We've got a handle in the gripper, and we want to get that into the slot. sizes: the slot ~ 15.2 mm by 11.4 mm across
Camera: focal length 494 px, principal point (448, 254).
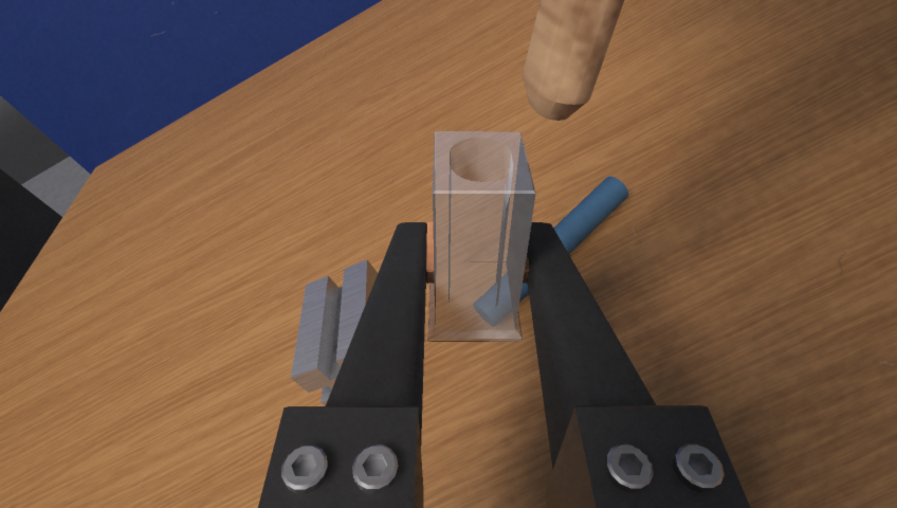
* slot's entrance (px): (480, 158)
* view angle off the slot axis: 59°
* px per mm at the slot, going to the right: 5.5
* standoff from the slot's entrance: 10.9 mm
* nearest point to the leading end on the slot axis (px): (484, 101)
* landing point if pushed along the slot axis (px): (540, 166)
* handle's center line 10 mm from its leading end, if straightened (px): (558, 46)
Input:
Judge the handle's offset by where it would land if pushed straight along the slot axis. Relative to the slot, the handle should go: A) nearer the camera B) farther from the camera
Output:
B
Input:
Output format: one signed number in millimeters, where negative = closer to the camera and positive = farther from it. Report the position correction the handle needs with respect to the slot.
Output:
0.9
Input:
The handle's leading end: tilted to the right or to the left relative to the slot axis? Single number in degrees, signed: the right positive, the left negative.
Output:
-7
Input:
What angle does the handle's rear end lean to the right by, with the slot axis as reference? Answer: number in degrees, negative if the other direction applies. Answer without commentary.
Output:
7
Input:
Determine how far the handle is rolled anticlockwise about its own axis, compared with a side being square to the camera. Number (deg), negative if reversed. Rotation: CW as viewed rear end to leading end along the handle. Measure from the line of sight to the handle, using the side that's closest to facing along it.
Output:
33
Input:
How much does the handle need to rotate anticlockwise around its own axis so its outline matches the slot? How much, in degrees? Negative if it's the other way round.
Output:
-17
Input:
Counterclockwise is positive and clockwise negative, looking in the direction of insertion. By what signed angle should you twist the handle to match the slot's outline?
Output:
-17°
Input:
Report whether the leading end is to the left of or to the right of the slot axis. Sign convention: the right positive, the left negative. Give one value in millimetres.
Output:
10.7
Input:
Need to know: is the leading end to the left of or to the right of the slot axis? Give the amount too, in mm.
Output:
right, 10.7 mm
